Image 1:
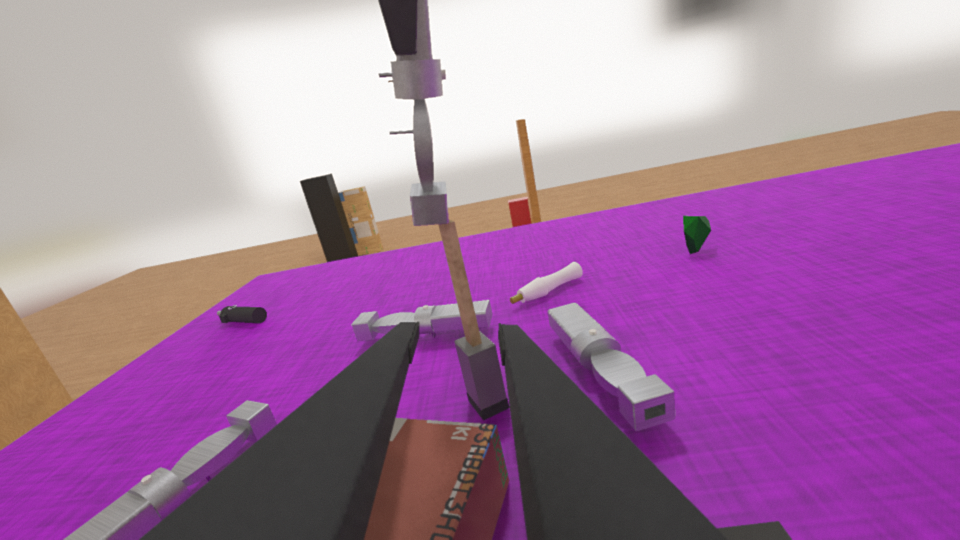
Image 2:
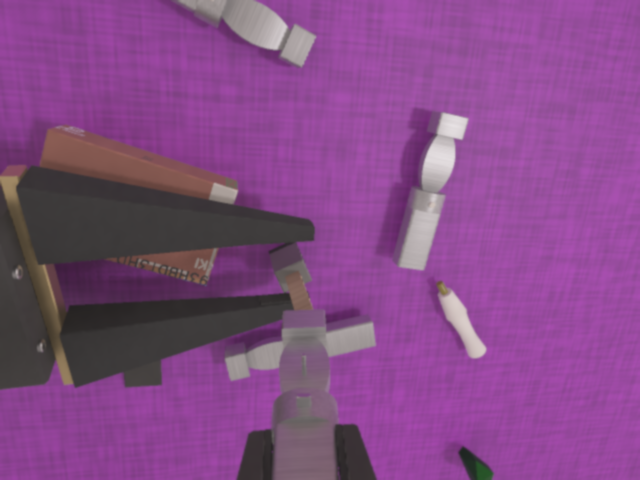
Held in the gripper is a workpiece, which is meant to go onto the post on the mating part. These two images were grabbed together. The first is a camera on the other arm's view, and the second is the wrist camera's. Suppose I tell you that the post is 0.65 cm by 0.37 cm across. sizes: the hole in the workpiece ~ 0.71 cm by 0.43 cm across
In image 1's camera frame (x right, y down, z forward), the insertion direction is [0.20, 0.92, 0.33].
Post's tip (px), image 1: [446, 221]
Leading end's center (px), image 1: [431, 217]
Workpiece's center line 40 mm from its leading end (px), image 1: [417, 83]
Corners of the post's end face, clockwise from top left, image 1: [437, 222], [447, 219], [454, 221], [444, 224]
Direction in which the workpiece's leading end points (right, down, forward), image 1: [0.04, 0.88, 0.47]
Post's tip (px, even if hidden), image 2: [310, 329]
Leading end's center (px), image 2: [304, 323]
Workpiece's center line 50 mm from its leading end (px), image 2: [305, 449]
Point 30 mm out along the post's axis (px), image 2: [327, 380]
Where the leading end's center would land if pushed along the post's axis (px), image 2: [303, 319]
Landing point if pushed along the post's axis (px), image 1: [433, 225]
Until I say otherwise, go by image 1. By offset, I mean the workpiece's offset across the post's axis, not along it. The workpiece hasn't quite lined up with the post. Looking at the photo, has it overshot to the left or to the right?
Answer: It has overshot to the left.
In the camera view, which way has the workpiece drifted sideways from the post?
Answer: To the left
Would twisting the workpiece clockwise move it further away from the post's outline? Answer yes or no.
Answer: Yes
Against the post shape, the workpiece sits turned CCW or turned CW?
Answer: CW
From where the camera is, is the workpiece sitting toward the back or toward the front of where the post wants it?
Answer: front
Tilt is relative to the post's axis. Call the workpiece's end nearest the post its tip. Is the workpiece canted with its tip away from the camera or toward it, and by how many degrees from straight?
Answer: Tip away from the camera, 9°
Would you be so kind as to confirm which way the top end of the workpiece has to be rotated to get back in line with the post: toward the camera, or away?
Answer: Away
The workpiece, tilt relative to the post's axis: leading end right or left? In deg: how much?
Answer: Left, 8°
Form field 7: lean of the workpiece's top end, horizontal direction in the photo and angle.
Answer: Right, 8°
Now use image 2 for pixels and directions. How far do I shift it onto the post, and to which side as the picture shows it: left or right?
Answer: 1.3 mm to the right
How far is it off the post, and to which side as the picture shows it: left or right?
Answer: 1.3 mm to the left
